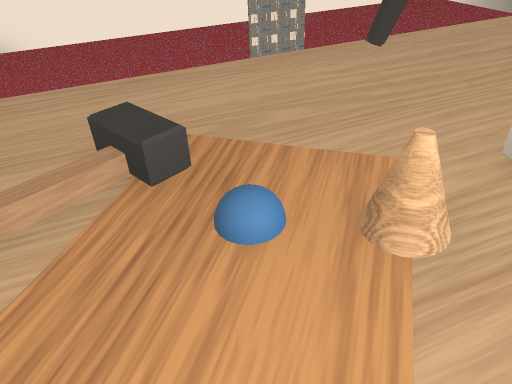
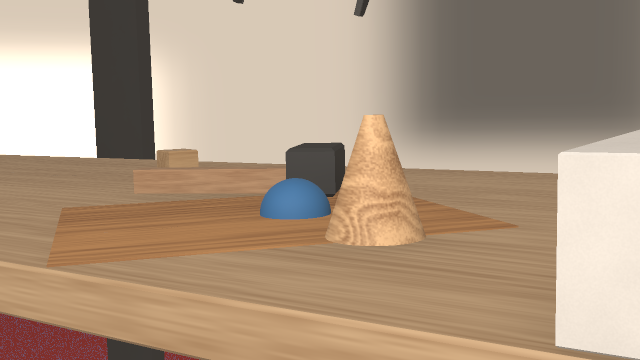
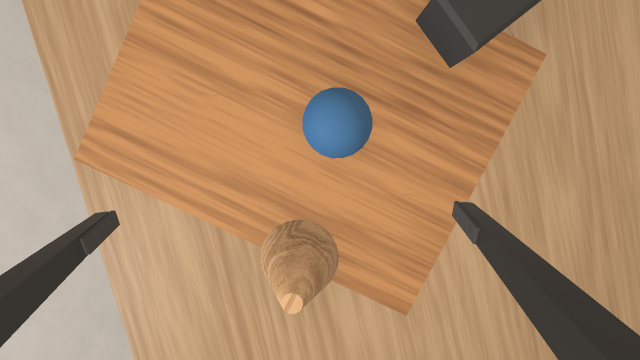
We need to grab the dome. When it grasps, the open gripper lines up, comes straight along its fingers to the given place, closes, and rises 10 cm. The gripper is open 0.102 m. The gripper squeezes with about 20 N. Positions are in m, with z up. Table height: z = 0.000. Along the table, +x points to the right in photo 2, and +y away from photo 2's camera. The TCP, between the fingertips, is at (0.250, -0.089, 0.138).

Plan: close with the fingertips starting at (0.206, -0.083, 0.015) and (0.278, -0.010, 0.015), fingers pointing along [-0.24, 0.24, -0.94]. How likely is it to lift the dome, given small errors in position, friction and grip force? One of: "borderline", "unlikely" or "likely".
borderline
